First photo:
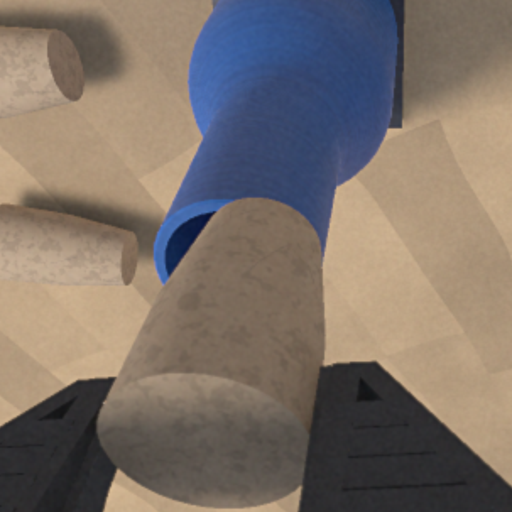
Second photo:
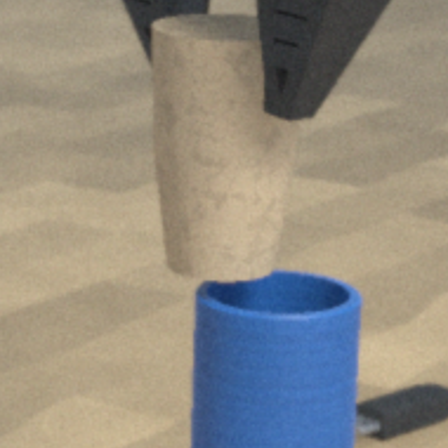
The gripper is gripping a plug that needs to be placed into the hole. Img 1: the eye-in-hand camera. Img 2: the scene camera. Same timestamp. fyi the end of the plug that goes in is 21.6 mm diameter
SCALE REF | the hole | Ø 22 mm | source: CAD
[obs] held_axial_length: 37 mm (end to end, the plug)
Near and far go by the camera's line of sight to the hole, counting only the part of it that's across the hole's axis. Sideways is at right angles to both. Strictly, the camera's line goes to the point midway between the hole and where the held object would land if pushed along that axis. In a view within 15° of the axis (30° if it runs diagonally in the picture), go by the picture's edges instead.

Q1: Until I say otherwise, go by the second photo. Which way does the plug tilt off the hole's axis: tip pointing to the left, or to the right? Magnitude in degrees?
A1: 0°

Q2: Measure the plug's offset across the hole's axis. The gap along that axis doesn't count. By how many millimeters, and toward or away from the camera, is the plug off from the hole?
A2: 1.6 mm away from the camera.

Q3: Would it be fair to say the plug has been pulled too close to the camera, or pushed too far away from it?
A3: pushed
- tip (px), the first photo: (264, 247)
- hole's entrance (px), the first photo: (237, 272)
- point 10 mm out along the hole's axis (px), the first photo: (223, 314)
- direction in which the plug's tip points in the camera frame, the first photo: [0.01, -0.70, 0.72]
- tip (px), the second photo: (220, 266)
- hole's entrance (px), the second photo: (278, 292)
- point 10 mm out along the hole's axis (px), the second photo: (280, 229)
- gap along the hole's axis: 3.4 mm
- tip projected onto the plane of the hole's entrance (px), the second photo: (219, 287)
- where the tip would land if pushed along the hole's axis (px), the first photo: (267, 234)
